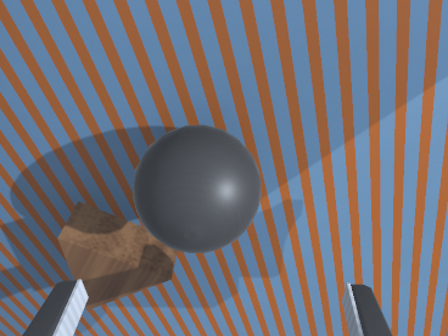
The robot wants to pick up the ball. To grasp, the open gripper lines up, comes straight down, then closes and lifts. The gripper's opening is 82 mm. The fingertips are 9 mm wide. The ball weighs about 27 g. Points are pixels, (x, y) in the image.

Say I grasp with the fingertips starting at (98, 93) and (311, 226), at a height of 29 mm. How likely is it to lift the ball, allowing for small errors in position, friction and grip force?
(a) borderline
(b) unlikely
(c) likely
a
